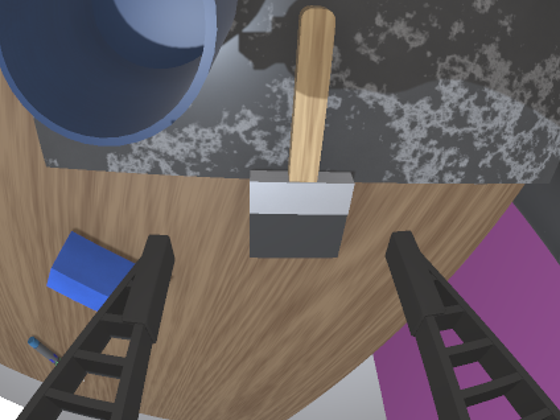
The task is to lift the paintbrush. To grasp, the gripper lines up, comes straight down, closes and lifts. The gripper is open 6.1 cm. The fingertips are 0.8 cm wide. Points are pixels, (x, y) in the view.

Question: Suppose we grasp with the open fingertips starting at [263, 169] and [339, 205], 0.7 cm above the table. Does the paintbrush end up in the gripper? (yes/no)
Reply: no
